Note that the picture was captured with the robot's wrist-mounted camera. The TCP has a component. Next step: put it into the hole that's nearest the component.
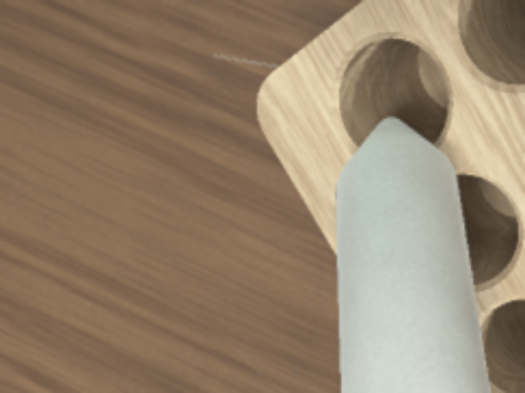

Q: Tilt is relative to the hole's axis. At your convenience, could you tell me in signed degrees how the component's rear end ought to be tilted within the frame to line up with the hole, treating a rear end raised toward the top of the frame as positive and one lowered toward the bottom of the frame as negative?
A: +18°
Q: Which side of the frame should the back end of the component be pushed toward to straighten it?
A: Left
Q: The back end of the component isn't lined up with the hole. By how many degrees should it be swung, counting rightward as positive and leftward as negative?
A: -23°
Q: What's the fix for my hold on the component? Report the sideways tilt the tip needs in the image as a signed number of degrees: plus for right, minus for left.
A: 23°
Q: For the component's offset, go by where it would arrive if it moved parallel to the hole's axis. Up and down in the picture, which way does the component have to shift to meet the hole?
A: Up
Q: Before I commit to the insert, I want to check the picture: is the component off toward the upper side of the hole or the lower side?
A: It's off toward the lower side in the picture.
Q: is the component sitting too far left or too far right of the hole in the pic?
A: too far right
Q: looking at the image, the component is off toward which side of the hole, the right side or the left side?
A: the right side
